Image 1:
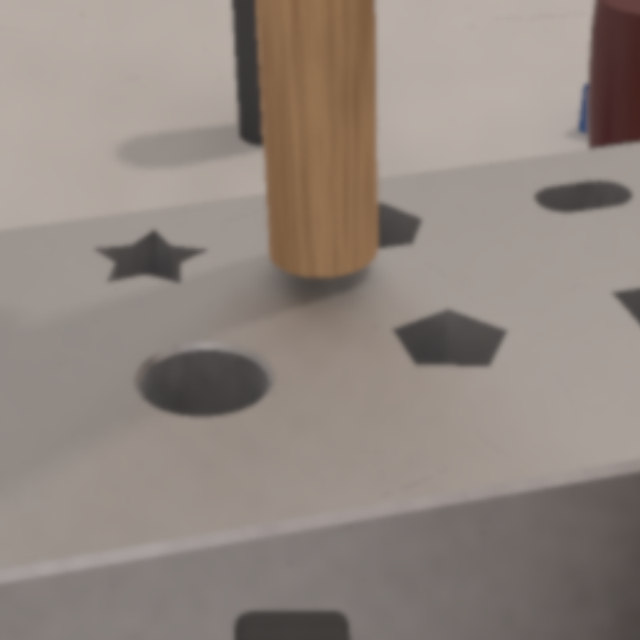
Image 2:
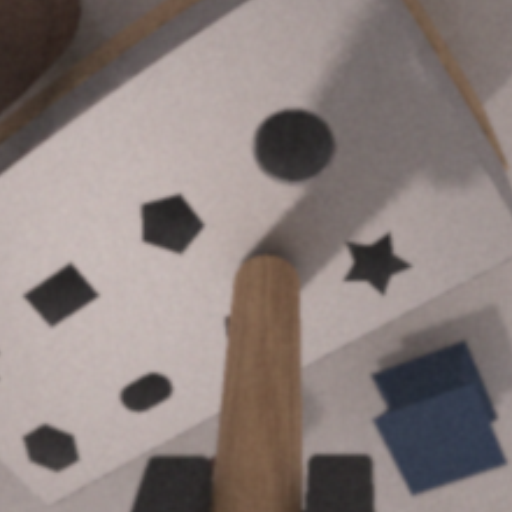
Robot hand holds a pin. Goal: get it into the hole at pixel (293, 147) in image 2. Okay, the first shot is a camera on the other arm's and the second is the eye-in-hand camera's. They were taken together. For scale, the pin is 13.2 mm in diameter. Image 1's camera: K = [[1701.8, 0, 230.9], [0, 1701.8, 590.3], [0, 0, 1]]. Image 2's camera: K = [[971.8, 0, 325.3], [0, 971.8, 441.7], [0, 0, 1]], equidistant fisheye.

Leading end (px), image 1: (323,251)
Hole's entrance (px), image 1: (204,378)
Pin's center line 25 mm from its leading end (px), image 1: (317,48)
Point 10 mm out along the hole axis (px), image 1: (201,298)
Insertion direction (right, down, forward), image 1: [0.02, 0.77, 0.63]
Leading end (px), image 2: (266,285)
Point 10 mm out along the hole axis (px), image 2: (291,166)
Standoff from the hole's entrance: 2.0 mm
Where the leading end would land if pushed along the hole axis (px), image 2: (267,280)
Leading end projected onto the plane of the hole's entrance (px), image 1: (323,266)

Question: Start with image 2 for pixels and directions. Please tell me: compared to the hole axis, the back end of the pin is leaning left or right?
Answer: Right

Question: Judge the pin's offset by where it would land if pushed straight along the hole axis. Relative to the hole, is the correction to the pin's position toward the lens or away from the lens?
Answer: Toward the lens

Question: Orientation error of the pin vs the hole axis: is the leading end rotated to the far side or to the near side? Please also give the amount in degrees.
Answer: 0°
